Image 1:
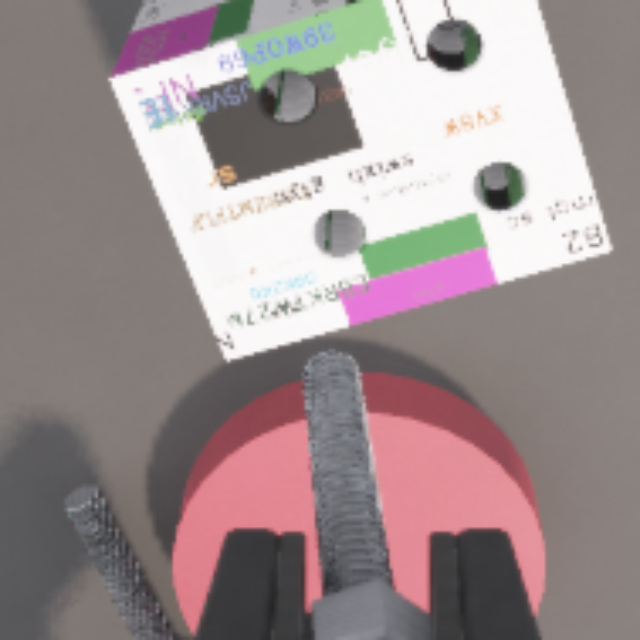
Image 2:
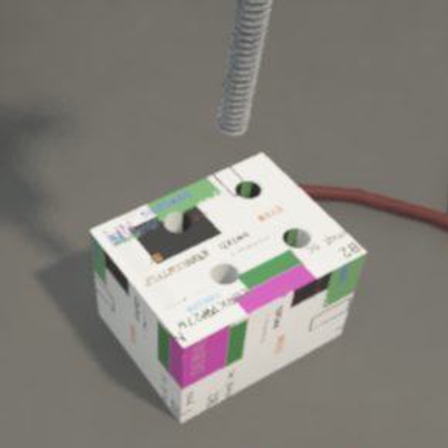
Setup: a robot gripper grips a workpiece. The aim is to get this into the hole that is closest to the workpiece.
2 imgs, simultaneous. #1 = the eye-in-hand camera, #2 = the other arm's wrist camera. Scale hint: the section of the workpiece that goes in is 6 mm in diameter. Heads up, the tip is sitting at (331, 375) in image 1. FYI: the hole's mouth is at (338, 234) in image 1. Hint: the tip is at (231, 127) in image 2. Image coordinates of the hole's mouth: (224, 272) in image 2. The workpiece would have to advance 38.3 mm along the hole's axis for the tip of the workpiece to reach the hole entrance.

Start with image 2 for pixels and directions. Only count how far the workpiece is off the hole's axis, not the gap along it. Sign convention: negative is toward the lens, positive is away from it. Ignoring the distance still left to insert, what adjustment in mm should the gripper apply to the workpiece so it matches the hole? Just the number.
-3.3
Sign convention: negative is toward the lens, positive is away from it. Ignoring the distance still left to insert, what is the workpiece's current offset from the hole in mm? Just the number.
3.3
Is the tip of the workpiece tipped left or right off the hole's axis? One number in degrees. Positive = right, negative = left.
-4
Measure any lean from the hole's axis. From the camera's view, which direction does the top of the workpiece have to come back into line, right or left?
Left
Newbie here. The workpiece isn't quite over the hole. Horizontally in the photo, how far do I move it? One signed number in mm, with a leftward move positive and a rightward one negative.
-1.3 mm
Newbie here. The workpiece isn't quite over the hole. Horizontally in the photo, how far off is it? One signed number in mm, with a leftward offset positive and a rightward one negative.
+1.3 mm
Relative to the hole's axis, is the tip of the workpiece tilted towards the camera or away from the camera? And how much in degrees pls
Towards, 3°
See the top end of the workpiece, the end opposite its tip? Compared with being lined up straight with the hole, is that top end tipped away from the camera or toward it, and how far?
Away from the camera, 3 degrees.
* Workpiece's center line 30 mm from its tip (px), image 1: (355, 564)
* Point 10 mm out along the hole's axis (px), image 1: (337, 273)
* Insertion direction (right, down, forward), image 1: [0.00, -0.36, 0.93]
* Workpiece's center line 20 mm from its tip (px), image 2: (249, 28)
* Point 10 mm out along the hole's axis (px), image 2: (227, 242)
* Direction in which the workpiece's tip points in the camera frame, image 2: [-0.08, 0.59, 0.80]
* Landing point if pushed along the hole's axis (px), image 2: (219, 261)
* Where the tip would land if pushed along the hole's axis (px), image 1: (338, 208)
